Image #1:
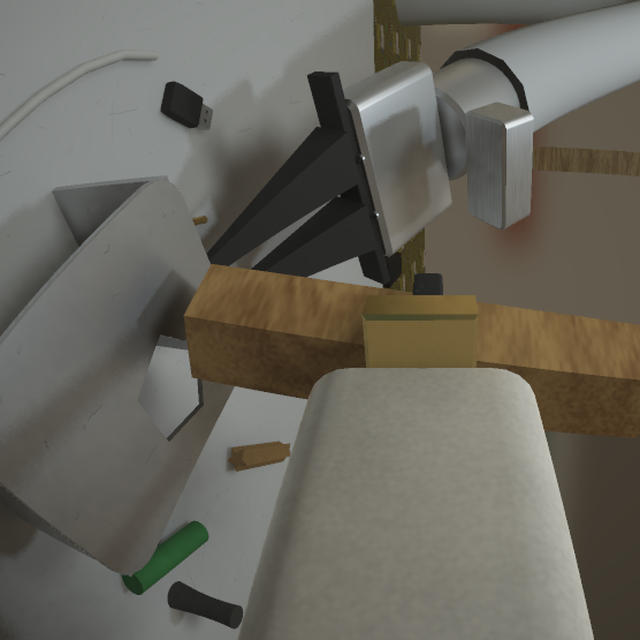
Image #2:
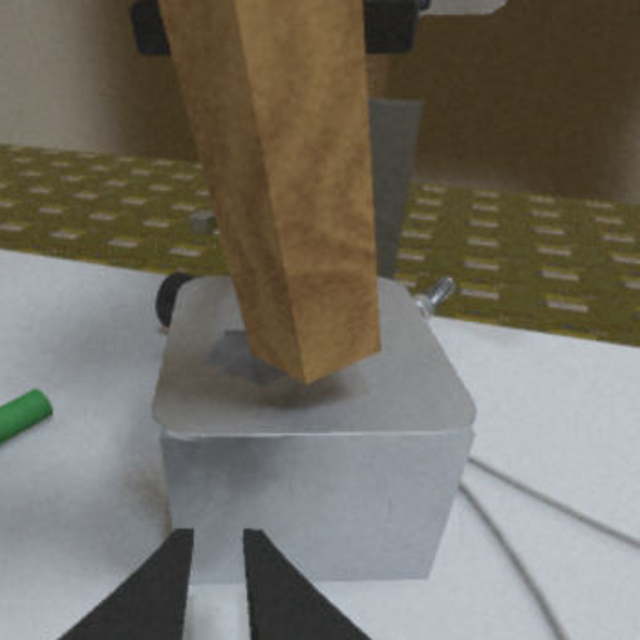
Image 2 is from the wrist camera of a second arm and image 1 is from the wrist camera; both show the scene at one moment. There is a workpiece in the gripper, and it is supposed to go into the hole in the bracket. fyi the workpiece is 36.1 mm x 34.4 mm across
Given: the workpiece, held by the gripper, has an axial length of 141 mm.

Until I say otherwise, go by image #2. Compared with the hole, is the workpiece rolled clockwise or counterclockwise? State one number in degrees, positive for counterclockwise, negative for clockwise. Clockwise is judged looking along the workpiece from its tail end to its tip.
-15
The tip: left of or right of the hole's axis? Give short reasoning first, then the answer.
Tip at [317, 339], hole at [259, 352]
Gap along the axis ≈ 12.9 mm
Pushed straight in, it lands at [314, 378]
Its miss has a component of 55.8 px right
Scale that way ≈ 3.25 px/mm
Offset = 55.8 / 3.25 = 17.2 mm
Final answer: right
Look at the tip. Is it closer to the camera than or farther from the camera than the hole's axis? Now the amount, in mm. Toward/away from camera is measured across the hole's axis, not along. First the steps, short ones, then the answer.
Image #2: tip at [317, 339], hole at [259, 352]
Image #1: tip at [207, 322], hole at [175, 385]
Let g be the gap along the axis, d the offset away from image #2's camera, and s the offset to the right in image #2
s ≈ 17.2 mm
In image #2 it looks 3.7 mm out along the axis: 0.87 g + 0.49 d - 0.03 s = 3.7
In image #1 it looks 7.2 mm out along the axis: 0.78 g - 0.39 d - 0.49 s = 7.2
Solving: g = 12.9 mm, d = -14.3 mm
Final answer: 14.3 mm closer
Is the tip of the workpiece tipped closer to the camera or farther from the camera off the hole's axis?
farther
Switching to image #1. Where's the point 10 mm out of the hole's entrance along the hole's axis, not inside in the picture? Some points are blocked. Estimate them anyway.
[197, 389]
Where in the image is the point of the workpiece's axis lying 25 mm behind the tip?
[279, 334]
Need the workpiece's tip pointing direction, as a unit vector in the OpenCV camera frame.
[-0.99, -0.14, -0.03]
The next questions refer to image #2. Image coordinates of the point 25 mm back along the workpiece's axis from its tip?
[304, 257]
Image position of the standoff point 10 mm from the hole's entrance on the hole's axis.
[259, 323]
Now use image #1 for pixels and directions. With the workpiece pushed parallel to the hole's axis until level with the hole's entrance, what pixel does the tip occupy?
[177, 319]
